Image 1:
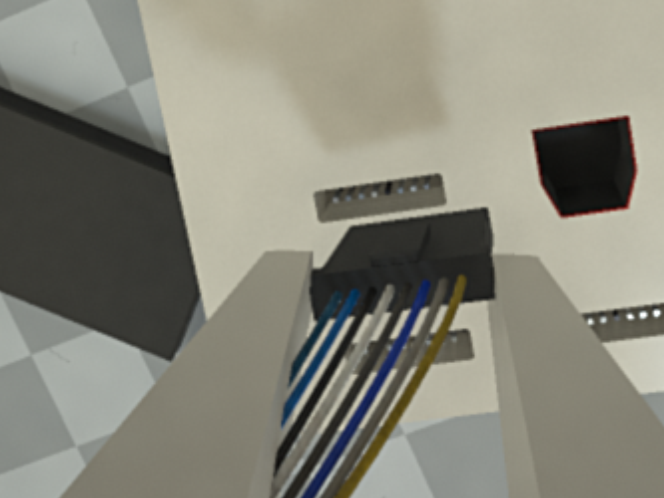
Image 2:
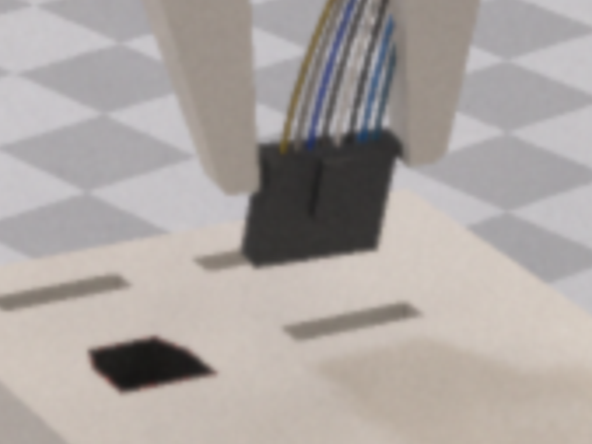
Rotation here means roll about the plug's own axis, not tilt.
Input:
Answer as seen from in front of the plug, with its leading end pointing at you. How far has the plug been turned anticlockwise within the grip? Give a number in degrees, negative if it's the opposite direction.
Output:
-12

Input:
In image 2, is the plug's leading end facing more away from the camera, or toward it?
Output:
away
